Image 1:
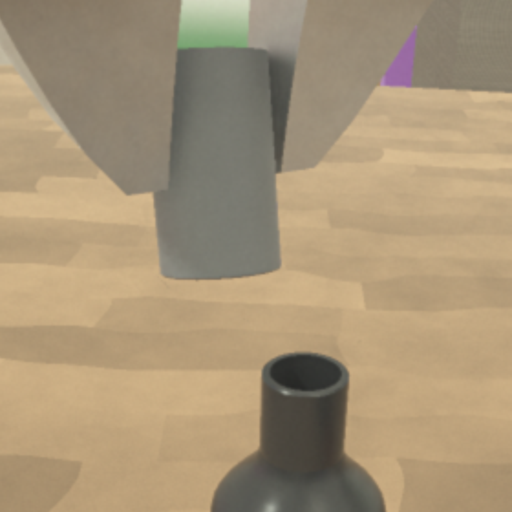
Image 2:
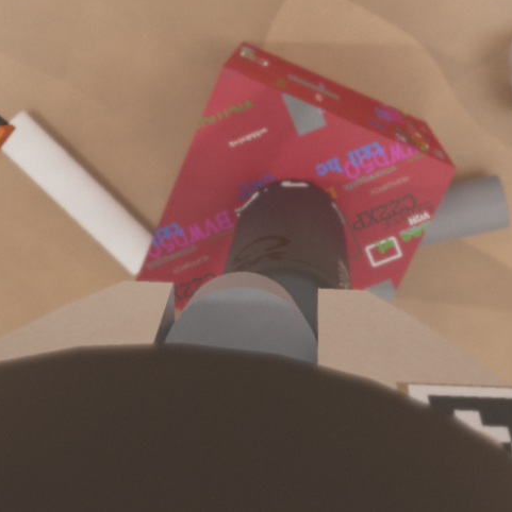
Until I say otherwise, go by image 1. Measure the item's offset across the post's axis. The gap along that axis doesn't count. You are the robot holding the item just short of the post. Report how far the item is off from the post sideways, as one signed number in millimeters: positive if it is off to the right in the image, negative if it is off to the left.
-11.8 mm
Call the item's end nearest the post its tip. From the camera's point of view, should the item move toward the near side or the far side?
Toward the near side.
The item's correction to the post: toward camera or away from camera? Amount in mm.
Toward camera, 10.0 mm.
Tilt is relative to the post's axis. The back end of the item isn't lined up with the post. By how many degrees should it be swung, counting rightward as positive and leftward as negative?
+5.3°
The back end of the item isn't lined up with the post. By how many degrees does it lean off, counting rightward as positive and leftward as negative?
-5.3°
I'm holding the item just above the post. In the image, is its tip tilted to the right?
Yes
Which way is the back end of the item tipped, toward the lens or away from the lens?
Away from the lens
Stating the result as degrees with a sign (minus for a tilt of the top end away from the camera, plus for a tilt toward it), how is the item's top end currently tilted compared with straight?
-16.0°
